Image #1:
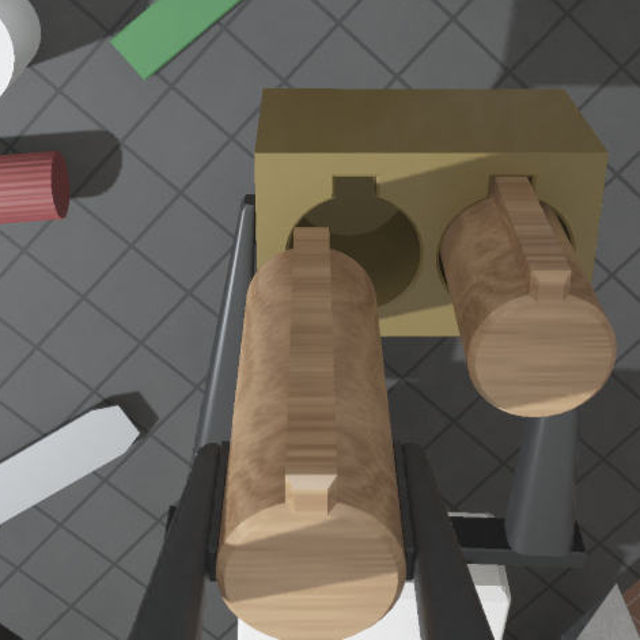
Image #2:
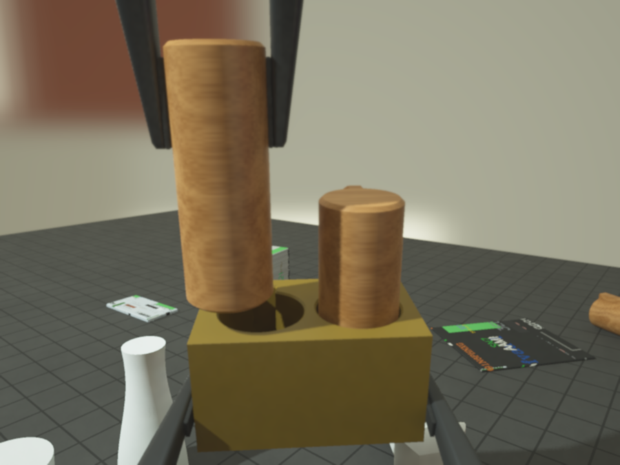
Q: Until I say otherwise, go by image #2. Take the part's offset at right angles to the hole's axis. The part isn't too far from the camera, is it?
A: No, it isn't.
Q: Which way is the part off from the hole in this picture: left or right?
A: left
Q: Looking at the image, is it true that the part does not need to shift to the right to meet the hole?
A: No
